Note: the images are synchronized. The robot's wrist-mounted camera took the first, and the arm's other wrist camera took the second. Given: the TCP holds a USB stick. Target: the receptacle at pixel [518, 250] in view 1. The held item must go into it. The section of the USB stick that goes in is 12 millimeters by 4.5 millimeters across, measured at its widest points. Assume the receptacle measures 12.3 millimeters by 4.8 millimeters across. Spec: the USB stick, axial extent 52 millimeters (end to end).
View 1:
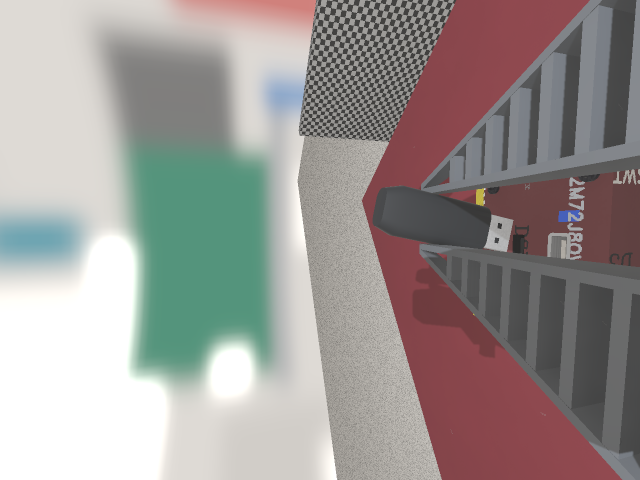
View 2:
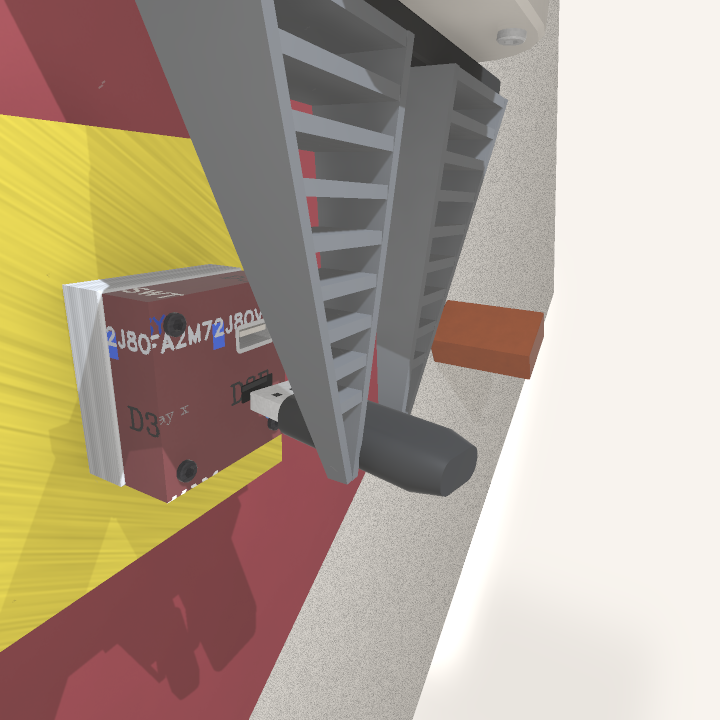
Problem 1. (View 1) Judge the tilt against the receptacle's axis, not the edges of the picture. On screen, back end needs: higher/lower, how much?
Lower, 11°
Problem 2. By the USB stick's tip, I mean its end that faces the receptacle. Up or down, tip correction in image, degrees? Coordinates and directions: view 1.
Up 11°
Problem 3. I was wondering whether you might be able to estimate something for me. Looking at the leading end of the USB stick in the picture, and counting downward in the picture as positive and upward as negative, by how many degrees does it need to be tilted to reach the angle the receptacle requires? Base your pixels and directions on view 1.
-11°
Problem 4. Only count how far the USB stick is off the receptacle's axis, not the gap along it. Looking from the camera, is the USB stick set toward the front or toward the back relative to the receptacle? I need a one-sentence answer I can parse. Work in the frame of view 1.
It is set toward the front.
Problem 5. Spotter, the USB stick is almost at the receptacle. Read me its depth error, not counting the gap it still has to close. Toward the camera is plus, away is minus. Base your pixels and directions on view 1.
+2.7 mm
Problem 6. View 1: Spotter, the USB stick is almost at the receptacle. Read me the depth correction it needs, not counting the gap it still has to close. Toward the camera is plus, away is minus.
-2.7 mm
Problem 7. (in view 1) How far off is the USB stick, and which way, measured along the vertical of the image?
5.7 mm toward the top
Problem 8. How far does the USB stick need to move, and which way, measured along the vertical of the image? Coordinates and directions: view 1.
5.7 mm toward the bottom
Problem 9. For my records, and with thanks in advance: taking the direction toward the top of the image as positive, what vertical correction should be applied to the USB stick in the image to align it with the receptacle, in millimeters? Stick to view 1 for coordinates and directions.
-5.7 mm
